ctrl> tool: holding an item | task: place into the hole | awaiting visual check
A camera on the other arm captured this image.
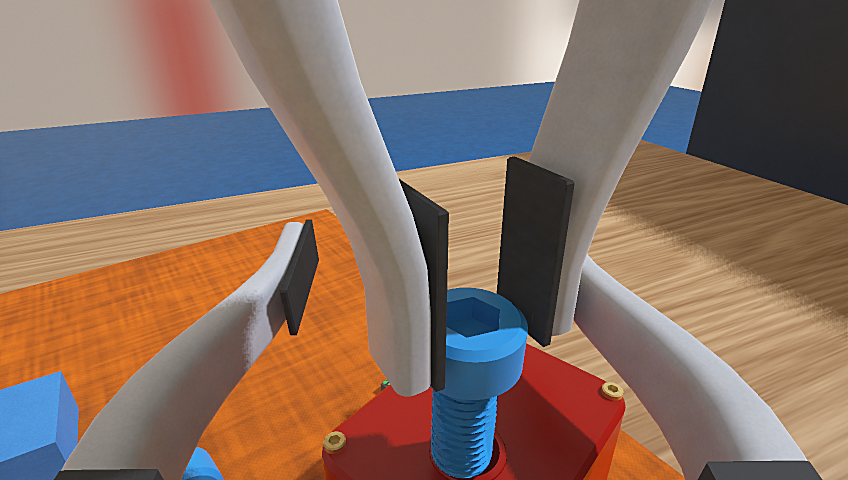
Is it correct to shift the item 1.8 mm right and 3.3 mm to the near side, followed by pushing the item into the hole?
Not yet. That move goes the wrong way. Shift the item 1.8 mm right and 3.3 mm to the far side. Then push it straight in.
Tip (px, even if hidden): (460, 452)
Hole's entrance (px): (467, 448)
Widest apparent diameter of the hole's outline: 64 px
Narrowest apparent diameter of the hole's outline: 53 px
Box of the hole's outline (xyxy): [436, 423, 499, 476]
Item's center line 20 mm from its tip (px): (464, 397)
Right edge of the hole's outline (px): (499, 451)
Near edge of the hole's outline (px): (466, 476)
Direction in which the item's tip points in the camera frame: [0.00, 0.87, 0.49]
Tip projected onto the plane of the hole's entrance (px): (460, 458)
